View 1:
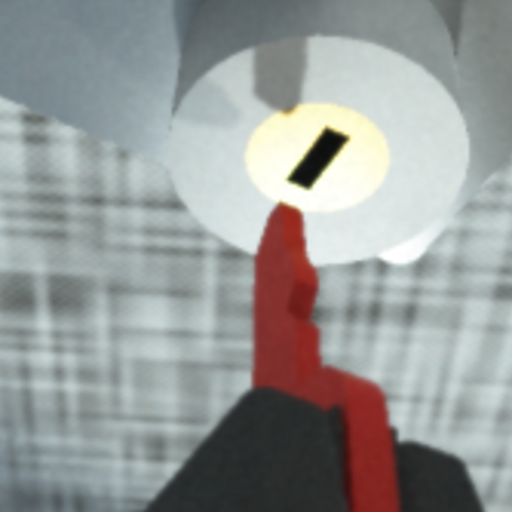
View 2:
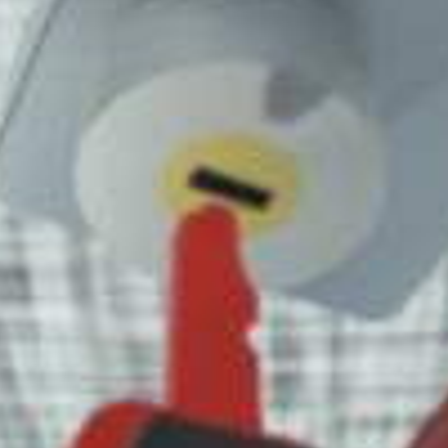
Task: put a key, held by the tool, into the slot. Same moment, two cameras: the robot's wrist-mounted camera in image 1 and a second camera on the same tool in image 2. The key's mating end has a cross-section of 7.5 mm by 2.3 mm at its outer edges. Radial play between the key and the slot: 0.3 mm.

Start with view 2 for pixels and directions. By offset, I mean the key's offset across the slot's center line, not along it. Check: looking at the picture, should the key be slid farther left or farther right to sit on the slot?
Farther right
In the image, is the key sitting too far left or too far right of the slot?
Left
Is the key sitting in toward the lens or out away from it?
in
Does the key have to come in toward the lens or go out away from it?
out
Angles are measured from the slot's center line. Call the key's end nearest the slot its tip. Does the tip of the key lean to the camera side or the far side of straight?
It leans to the camera side, by 1.7°.
